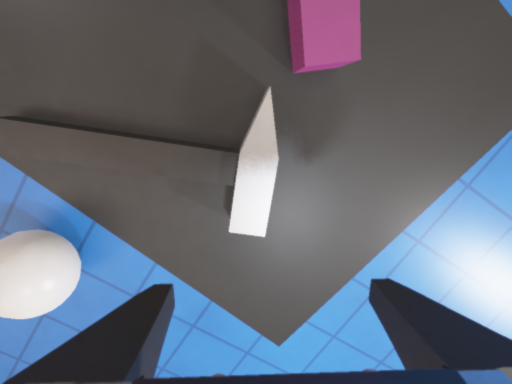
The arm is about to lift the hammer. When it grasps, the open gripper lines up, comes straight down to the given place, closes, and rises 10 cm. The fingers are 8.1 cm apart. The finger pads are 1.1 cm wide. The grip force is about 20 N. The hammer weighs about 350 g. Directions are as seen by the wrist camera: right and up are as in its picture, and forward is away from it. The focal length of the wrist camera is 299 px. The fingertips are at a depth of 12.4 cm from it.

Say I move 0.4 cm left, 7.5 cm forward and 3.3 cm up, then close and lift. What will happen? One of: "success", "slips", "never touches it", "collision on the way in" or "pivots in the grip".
success

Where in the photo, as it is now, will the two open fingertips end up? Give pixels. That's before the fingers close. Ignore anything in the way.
(199, 204) and (320, 202)
